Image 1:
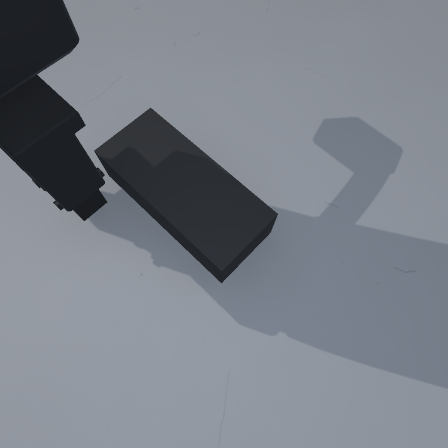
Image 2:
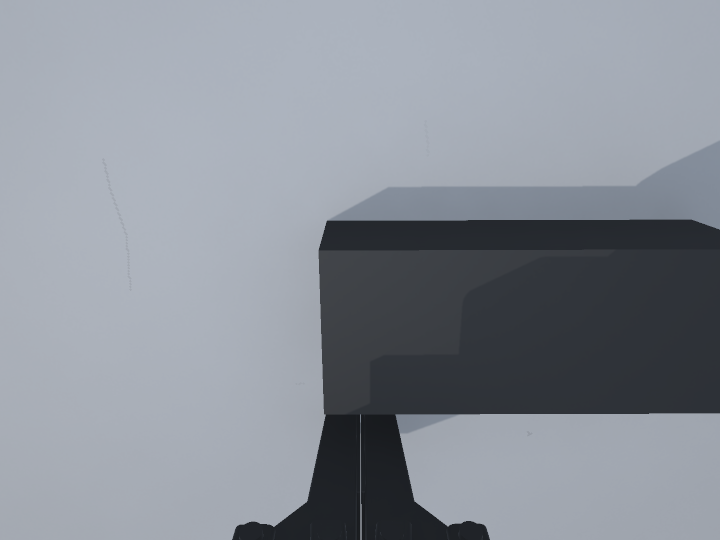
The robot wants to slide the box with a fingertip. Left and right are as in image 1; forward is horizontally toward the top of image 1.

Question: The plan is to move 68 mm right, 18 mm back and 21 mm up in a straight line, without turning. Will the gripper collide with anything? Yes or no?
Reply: Yes
